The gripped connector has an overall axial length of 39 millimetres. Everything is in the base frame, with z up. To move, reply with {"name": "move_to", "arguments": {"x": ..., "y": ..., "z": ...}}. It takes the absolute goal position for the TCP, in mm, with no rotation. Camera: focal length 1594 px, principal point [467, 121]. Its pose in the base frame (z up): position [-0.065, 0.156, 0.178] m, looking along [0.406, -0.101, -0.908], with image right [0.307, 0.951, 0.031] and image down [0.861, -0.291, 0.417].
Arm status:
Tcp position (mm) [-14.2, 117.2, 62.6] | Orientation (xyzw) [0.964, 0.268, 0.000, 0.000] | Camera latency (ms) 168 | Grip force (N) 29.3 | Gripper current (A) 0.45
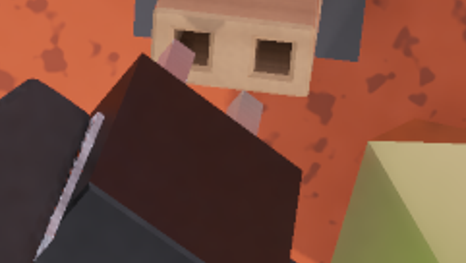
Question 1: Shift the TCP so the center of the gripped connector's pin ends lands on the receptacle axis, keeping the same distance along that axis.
{"name": "move_to", "arguments": {"x": -13.8, "y": 118.3, "z": 62.6}}
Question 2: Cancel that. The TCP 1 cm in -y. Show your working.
Now at [-14.2, 117.2, 62.6]
Move by [0.0, -10.0, 0.0]
x: -14.2 + 0.0 = -14.2
y: 117.2 - 10.0 = 107.2
z: 62.6 + 0.0 = 62.6
Answer: {"name": "move_to", "arguments": {"x": -14.2, "y": 107.2, "z": 62.6}}
